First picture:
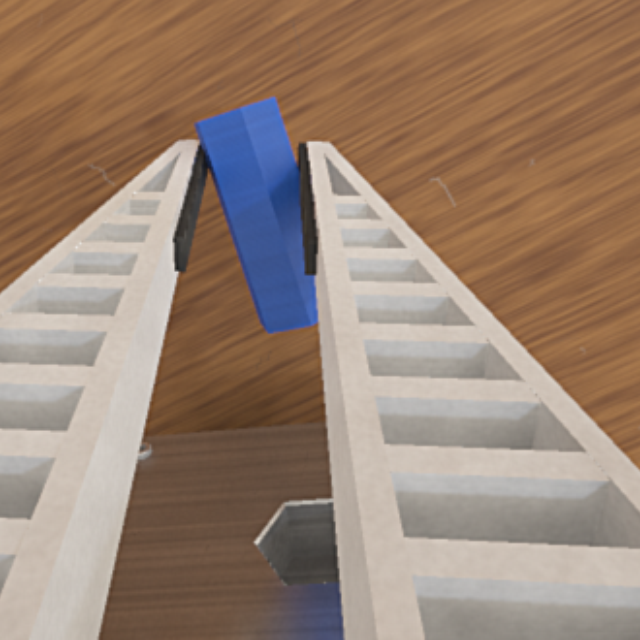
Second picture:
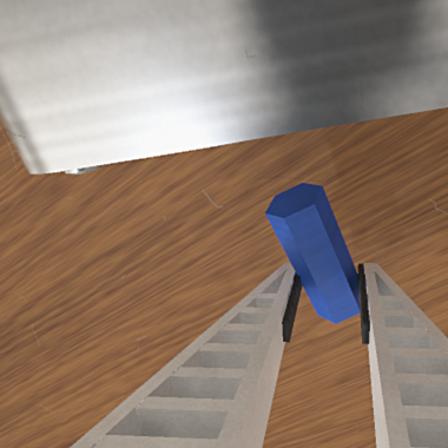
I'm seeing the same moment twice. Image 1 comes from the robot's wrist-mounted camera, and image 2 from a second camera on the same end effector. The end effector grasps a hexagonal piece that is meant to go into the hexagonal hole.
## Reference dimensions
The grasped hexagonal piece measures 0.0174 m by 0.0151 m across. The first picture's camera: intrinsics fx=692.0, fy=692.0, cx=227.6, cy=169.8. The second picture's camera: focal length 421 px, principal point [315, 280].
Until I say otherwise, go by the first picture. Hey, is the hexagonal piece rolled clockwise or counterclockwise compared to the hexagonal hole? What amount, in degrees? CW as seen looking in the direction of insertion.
15° clockwise

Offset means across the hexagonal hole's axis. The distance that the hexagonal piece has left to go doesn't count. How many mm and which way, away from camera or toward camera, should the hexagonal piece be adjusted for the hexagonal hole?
24.1 mm toward the camera.

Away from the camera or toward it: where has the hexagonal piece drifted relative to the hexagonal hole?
Away from it

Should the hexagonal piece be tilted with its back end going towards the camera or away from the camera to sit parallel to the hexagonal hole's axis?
Towards

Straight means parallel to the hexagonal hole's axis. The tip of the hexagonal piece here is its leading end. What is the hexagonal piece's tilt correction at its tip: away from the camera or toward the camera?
The tip needs 10° away from the camera.

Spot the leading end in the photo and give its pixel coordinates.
[300, 314]

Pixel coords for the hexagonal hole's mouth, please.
[314, 538]

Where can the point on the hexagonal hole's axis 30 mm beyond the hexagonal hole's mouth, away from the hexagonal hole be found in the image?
[293, 387]

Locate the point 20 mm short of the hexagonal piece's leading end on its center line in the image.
[268, 218]

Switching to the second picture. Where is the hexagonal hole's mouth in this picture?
[259, 90]

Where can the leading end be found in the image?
[293, 199]

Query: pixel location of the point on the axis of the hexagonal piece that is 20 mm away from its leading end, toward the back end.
[319, 254]

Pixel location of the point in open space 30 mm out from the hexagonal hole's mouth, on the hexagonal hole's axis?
[290, 235]

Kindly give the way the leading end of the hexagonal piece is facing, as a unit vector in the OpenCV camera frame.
[-0.35, -0.72, -0.60]

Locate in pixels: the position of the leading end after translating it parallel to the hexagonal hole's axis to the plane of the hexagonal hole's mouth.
[269, 78]

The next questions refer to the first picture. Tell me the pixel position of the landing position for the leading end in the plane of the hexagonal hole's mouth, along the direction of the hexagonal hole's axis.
[318, 446]

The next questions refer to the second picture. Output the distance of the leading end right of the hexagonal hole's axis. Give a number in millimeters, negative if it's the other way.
2.5

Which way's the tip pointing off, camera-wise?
Toward the camera.
